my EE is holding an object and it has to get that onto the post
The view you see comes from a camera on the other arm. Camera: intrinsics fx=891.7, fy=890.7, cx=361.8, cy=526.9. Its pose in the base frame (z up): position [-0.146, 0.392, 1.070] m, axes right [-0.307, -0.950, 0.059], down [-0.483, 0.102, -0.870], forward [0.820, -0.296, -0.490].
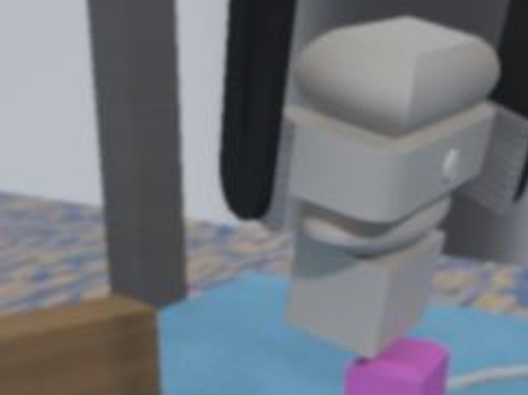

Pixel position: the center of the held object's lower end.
[356, 320]
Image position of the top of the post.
[400, 349]
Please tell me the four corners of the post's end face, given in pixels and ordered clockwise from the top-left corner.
[360, 356], [387, 333], [438, 342], [414, 366]
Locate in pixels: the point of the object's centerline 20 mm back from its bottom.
[377, 211]
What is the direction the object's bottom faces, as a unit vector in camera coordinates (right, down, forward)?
[-0.18, 0.76, 0.62]
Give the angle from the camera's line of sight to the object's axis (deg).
64°
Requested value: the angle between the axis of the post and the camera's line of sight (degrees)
72°
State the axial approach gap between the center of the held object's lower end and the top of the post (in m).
0.004 m
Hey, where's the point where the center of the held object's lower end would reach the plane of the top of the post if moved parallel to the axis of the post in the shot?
[355, 342]
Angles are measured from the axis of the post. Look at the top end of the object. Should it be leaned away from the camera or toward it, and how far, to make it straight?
Away from the camera, 10 degrees
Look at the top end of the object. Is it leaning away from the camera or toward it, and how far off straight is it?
Toward the camera, 10 degrees
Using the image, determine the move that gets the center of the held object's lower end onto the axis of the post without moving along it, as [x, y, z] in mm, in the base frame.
[-5.0, -6.9, 0.0]
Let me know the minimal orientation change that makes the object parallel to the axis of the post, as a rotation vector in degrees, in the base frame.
[-4, 11, 0]
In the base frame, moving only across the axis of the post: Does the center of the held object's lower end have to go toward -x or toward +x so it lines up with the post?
-x
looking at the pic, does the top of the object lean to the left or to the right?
right
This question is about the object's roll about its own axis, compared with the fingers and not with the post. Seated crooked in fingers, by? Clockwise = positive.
-29°
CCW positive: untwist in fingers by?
-29°
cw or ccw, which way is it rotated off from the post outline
cw
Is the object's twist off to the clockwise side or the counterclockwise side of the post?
clockwise
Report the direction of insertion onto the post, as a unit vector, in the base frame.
[0.00, 0.00, -1.00]
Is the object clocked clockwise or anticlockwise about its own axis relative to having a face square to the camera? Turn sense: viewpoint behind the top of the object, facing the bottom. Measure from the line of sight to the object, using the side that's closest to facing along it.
Clockwise
